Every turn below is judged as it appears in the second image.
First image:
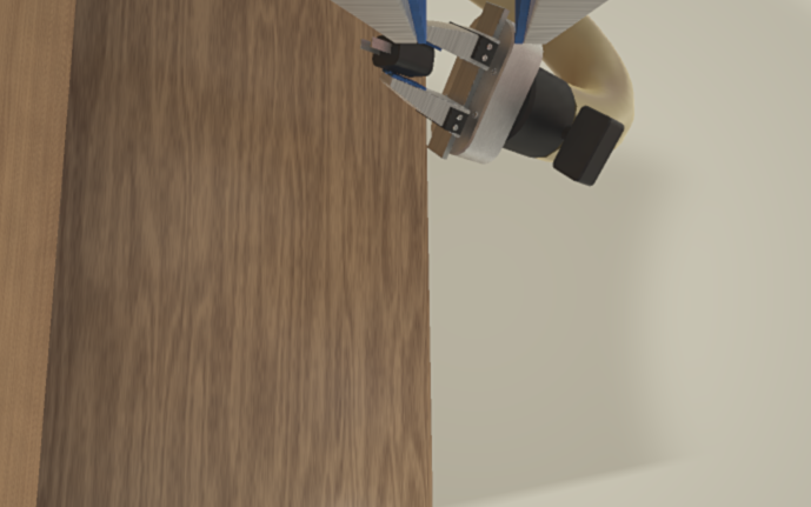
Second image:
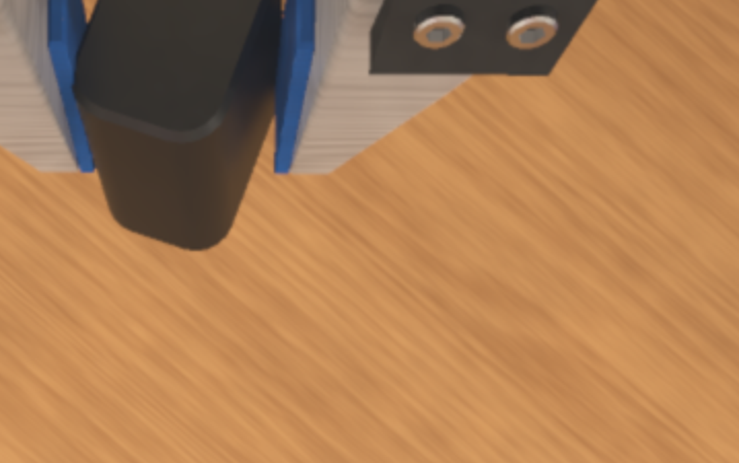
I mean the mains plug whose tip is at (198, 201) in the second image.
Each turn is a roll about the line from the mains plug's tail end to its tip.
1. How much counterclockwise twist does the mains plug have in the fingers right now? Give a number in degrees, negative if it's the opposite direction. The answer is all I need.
-20
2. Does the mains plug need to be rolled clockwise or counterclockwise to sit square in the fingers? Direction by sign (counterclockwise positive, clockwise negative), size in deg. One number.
20
